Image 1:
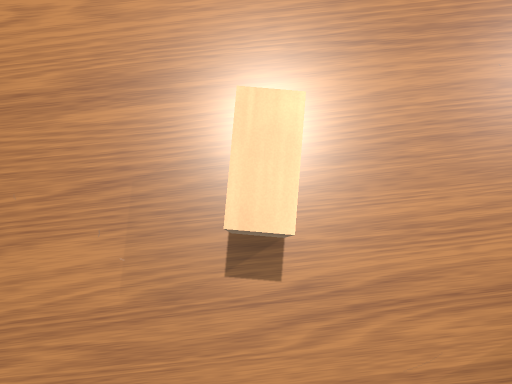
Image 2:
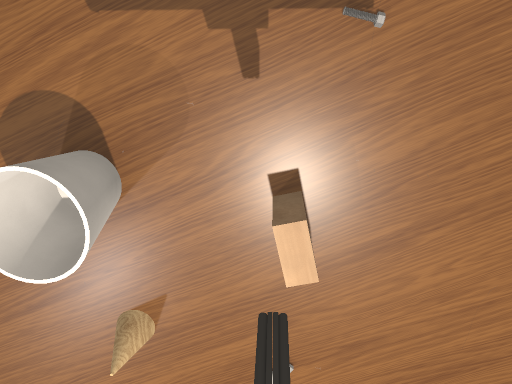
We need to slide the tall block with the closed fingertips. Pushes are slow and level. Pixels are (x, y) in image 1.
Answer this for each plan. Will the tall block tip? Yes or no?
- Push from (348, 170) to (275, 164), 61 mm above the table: Yes
